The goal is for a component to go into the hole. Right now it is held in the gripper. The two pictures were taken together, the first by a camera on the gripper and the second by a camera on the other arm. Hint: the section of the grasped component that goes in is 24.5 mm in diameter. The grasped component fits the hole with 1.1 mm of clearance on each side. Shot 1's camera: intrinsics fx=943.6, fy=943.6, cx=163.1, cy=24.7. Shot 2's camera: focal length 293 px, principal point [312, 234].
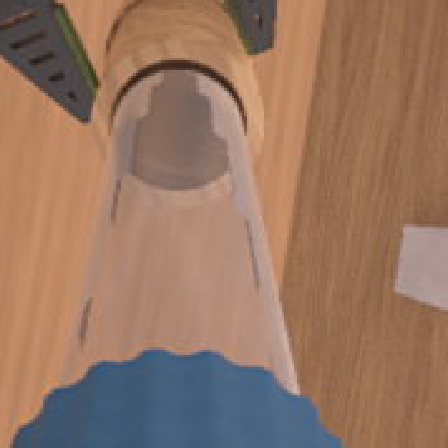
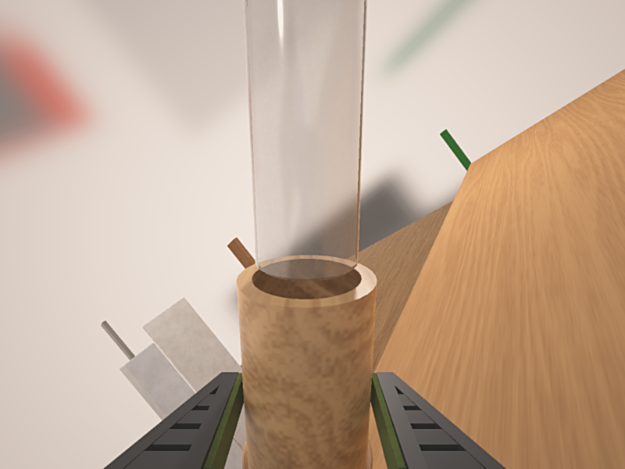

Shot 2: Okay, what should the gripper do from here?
It's lined up and straight, so slide it straight in.
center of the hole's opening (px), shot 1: [177, 126]
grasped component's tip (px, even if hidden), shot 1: [177, 131]
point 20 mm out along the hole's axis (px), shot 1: [177, 162]
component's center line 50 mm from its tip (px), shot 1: [177, 246]
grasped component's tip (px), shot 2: [306, 263]
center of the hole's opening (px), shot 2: [306, 275]
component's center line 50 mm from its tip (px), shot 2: [305, 31]
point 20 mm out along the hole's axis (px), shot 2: [306, 193]
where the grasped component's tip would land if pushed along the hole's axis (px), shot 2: [306, 275]
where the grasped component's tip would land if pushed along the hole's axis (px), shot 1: [177, 126]
